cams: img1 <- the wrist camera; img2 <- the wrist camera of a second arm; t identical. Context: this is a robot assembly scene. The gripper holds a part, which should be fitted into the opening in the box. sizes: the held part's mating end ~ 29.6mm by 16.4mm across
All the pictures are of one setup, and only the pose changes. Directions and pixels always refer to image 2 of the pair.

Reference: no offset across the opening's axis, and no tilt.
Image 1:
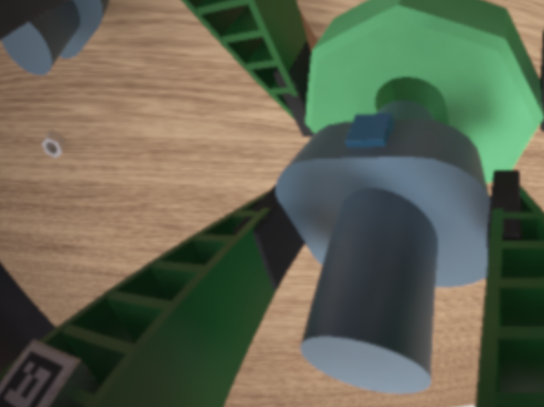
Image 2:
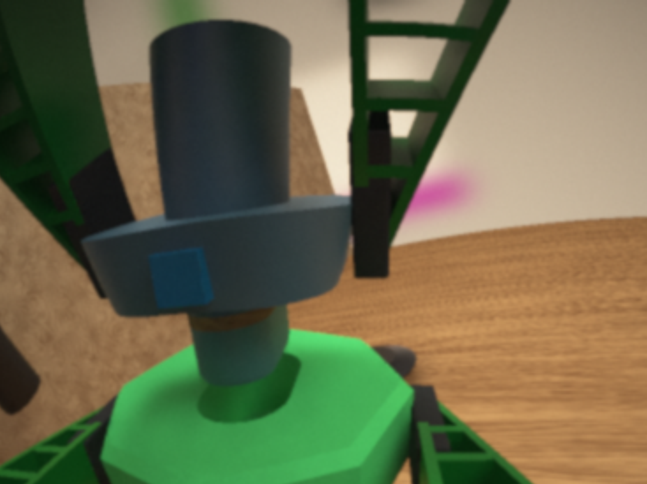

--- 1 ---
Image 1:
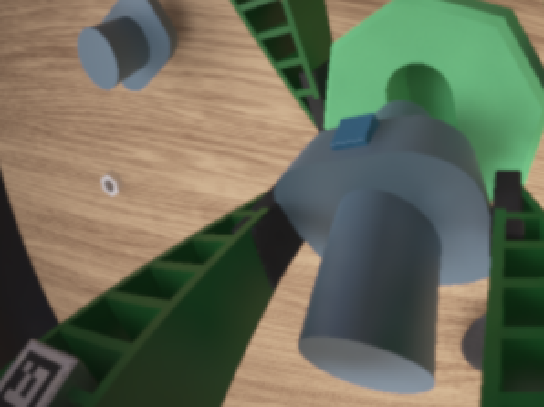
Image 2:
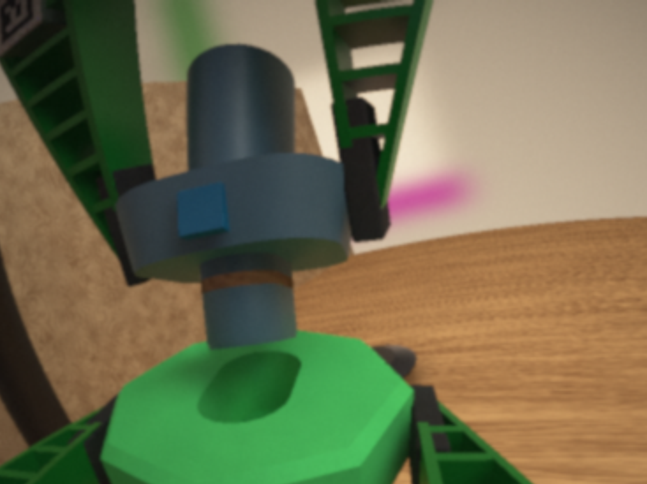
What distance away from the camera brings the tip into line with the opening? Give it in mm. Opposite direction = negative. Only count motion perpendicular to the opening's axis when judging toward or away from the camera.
-2.3
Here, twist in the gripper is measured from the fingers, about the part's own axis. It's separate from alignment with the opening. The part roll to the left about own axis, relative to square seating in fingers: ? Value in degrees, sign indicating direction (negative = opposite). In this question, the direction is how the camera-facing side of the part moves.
-9
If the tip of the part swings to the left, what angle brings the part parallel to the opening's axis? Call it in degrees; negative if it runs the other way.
-2
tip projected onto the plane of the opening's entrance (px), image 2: (260, 375)

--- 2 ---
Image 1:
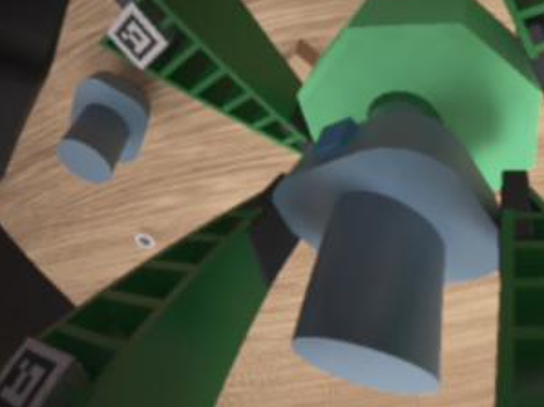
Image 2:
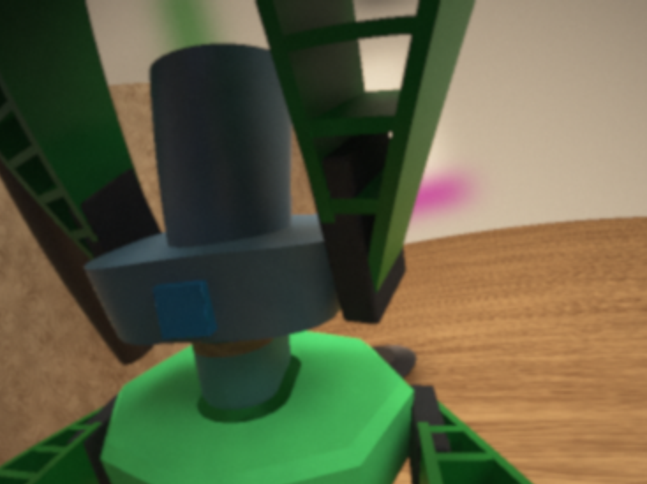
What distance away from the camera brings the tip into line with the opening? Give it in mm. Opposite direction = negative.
0.8
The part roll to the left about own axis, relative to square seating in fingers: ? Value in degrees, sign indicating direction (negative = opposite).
-21
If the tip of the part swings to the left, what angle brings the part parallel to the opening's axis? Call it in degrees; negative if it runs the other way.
0
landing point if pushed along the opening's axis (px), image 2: (250, 383)
